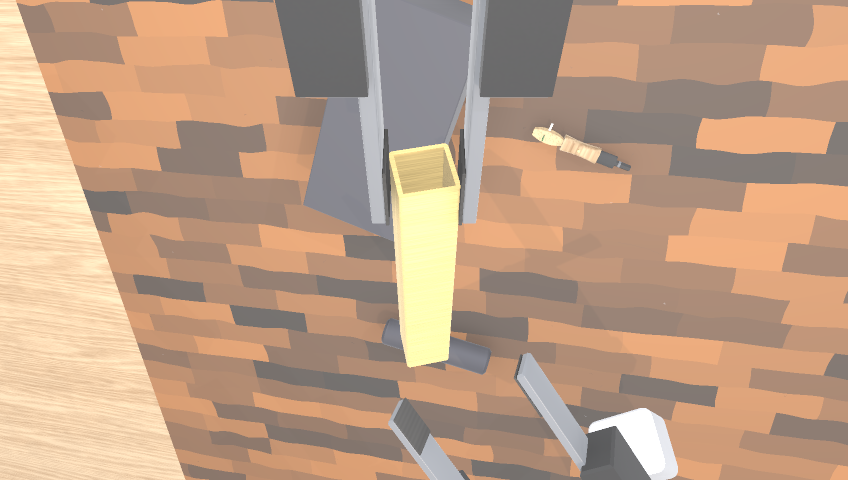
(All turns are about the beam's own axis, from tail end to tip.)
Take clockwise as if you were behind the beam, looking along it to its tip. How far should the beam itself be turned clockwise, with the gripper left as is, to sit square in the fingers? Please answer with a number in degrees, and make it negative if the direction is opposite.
12
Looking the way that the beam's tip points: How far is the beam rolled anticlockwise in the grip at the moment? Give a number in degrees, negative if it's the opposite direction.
12
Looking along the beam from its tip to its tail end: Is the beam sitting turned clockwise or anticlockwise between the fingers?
clockwise
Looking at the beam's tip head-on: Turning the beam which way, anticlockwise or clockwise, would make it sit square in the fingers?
anticlockwise
